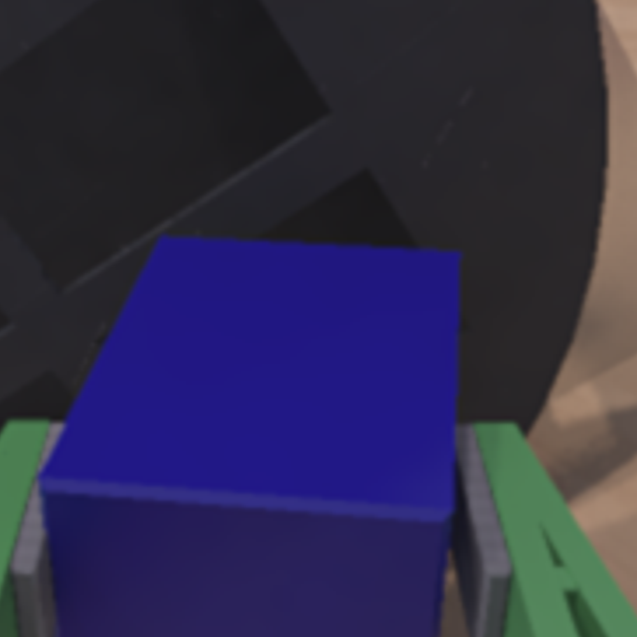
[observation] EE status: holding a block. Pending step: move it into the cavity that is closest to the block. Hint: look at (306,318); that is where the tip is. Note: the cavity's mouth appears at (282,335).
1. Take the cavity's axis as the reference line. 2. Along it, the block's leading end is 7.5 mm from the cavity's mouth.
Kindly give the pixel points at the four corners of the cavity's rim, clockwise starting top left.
(94,340), (367,166), (473,331), (209,482)
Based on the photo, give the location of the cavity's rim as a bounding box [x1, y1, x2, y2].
[94, 166, 473, 482]
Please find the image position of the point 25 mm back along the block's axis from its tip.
(282,418)
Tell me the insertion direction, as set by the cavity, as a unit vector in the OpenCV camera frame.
[0.02, -0.53, 0.85]
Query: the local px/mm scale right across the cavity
7.5
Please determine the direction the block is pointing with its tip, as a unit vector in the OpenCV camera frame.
[0.15, -0.54, 0.82]
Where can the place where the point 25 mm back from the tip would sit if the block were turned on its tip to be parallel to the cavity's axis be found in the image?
(312,414)
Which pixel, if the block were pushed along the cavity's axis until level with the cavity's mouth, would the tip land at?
(305,294)
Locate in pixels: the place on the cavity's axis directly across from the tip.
(283,361)
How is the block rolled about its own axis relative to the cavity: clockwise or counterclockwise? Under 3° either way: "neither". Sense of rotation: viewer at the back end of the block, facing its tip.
Clockwise
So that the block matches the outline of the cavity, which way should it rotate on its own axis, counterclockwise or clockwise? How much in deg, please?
34° counterclockwise
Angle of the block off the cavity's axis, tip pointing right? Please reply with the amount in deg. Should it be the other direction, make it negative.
8
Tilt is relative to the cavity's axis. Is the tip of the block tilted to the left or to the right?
The tip is tilted to the right.
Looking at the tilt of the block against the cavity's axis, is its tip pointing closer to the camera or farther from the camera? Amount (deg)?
1° closer
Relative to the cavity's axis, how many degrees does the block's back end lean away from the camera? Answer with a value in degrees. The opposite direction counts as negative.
1
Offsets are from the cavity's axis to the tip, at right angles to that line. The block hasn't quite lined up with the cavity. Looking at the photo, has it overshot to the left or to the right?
It has overshot to the right.
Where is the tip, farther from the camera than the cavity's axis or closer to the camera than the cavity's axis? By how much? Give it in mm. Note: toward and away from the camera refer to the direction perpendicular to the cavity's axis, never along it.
5.7 mm closer
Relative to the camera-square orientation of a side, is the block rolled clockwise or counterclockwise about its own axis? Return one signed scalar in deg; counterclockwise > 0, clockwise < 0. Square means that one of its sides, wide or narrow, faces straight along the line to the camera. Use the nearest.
11
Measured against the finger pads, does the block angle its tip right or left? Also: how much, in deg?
8° right
